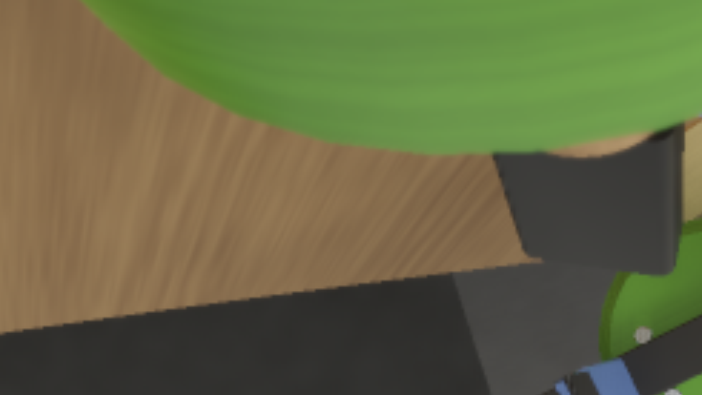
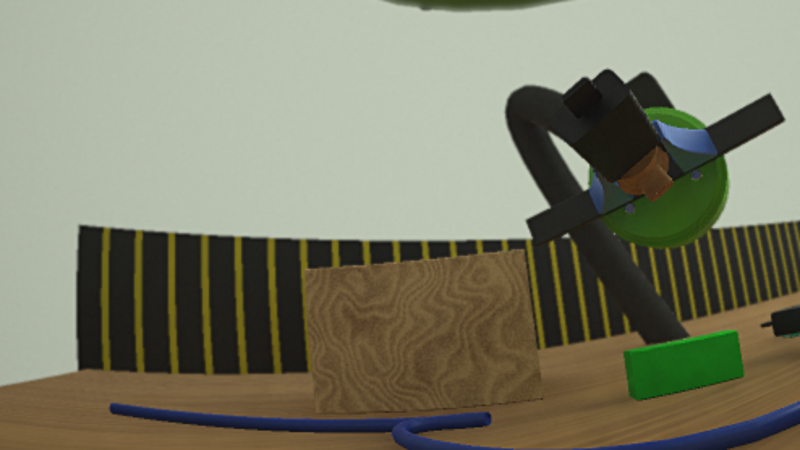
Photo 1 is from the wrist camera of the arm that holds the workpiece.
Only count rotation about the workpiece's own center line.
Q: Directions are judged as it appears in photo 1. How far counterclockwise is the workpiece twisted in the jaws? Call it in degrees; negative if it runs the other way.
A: -15.5

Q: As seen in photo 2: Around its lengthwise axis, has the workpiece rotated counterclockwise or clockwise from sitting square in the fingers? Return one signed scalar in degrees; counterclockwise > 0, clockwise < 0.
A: 15.5

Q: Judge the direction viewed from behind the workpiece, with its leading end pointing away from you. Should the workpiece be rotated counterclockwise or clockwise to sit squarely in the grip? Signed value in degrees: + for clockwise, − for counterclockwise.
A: -15.5

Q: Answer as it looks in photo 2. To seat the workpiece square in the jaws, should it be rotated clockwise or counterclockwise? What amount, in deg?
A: Clockwise, 15.5°

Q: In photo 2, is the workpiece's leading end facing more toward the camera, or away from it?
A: Toward
